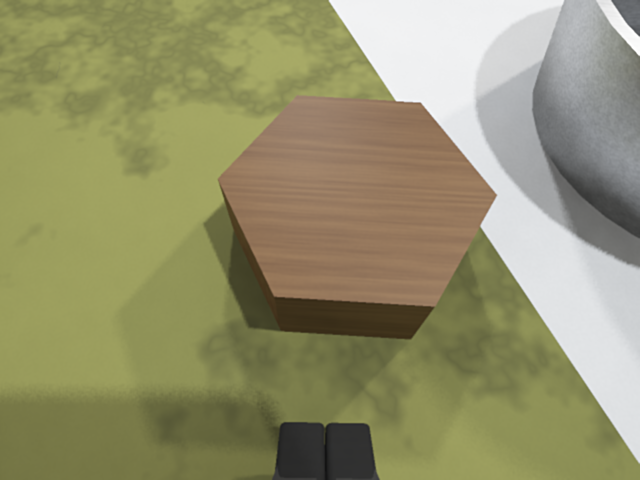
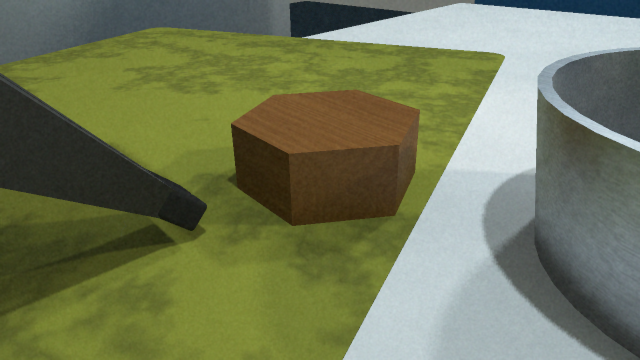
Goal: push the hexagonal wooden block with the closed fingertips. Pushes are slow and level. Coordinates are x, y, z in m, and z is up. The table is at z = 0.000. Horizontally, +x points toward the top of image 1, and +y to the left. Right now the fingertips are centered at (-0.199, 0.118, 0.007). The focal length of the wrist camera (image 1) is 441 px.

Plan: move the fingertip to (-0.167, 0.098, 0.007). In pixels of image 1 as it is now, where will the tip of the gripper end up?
(403, 296)

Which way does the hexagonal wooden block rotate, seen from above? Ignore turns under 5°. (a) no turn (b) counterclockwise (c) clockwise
b

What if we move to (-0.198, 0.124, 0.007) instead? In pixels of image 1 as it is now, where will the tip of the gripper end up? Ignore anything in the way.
(295, 434)

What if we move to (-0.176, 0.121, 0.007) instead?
(312, 334)
